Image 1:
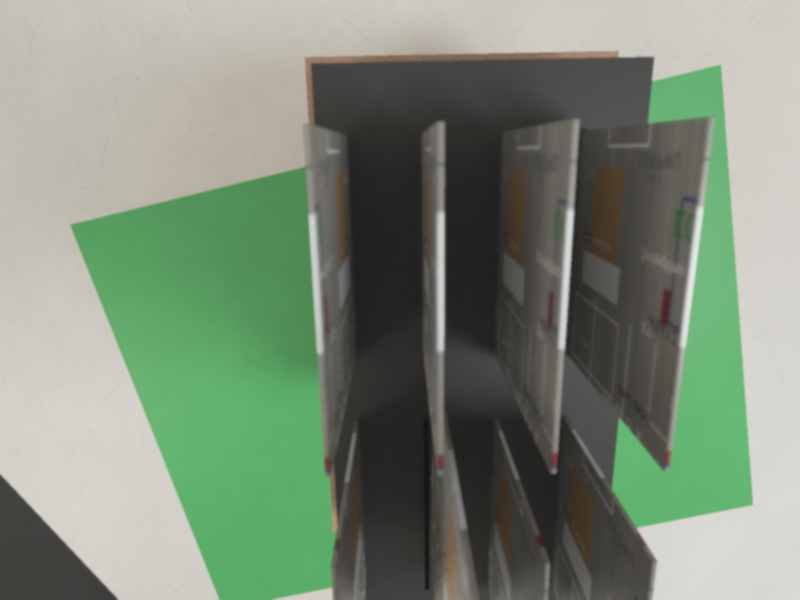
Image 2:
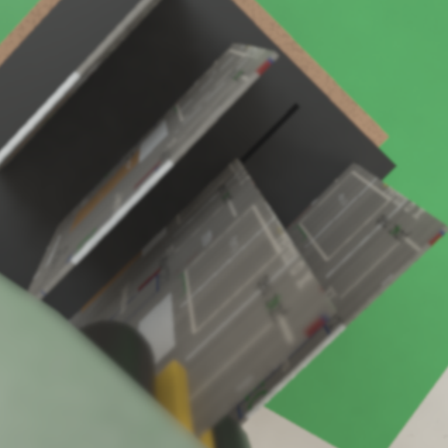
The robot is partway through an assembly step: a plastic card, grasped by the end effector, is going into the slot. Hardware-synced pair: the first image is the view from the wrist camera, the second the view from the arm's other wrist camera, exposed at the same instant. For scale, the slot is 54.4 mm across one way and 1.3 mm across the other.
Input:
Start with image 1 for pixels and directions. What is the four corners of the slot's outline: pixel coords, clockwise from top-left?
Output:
(423, 422), (428, 421), (429, 586), (424, 587)

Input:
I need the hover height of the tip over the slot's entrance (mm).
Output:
2.0 mm

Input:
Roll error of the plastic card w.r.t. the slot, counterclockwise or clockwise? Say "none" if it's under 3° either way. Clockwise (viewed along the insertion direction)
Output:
none

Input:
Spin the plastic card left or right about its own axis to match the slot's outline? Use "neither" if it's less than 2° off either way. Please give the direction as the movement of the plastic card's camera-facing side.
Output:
neither

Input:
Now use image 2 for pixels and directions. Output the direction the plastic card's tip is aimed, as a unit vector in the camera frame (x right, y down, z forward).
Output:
[-0.02, -0.20, 0.98]

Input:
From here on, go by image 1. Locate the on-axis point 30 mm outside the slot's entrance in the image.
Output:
(433, 595)

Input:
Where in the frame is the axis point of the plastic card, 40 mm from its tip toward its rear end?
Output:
(446, 573)

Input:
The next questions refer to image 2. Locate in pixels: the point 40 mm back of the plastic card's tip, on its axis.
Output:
(145, 318)

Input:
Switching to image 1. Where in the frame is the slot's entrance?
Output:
(426, 508)

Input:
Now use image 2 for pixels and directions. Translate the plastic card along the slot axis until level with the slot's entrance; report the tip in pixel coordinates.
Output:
(147, 245)

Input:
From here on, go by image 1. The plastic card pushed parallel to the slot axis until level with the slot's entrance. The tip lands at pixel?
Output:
(433, 454)

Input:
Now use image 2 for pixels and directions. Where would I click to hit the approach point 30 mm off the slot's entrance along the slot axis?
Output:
(219, 234)

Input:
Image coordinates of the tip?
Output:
(147, 247)

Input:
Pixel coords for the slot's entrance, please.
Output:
(207, 196)

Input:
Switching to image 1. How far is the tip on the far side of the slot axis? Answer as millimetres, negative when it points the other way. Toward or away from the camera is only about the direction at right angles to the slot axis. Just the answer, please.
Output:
-16.5

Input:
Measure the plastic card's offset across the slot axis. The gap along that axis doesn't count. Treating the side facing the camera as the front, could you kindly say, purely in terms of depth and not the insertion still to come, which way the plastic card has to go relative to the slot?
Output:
Toward the back

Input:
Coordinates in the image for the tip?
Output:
(433, 458)

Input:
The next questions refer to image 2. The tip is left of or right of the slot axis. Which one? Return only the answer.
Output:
left

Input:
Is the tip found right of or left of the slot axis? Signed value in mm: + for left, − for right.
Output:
12.9
